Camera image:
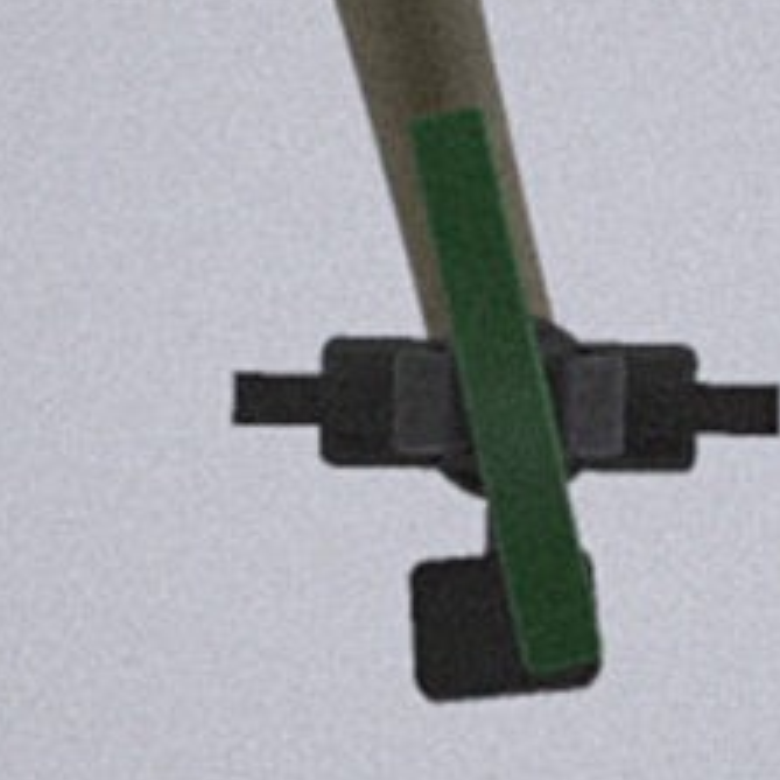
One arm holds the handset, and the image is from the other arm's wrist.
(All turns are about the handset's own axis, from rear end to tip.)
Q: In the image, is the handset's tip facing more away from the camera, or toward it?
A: Toward
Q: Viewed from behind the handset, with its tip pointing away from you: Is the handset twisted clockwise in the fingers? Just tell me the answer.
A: Yes
